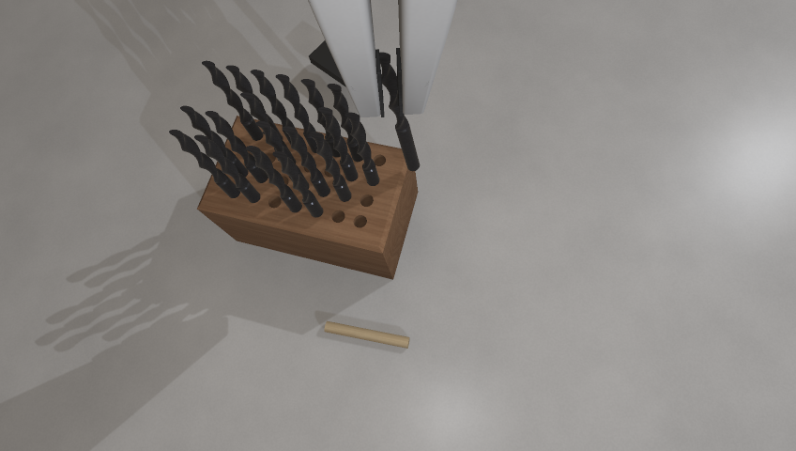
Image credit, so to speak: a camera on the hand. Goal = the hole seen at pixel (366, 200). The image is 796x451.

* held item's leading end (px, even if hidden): (413, 166)
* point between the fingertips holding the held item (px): (391, 106)
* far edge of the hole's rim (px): (365, 194)
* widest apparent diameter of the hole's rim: 13 px
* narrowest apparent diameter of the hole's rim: 12 px
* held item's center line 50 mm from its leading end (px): (389, 82)
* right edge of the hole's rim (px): (373, 198)
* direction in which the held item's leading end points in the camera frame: [0.17, 0.38, 0.91]
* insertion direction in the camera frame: [0.09, 0.34, 0.93]
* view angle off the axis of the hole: 25°
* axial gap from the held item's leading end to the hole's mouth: 0.0042 m
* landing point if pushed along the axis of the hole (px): (414, 171)
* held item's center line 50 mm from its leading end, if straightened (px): (403, 88)
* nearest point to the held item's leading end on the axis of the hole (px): (365, 196)
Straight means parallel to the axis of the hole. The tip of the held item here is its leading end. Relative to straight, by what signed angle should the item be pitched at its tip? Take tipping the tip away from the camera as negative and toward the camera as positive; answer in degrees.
-4°
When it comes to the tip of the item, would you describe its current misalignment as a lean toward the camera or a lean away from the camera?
Toward
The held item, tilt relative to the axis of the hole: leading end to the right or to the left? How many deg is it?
right, 4°
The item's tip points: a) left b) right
b
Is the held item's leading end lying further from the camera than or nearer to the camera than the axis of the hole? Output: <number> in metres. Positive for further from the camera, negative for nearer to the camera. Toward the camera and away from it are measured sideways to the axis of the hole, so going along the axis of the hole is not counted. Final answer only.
+0.0073
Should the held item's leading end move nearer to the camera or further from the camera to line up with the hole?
nearer
